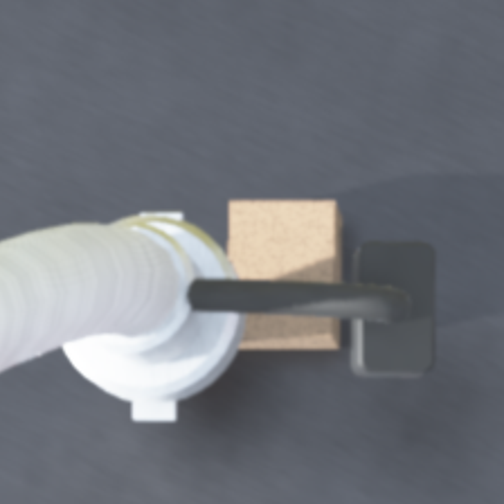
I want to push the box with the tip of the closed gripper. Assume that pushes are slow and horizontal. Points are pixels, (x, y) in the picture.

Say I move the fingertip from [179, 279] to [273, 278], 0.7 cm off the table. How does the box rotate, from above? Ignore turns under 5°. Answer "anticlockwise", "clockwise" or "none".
none
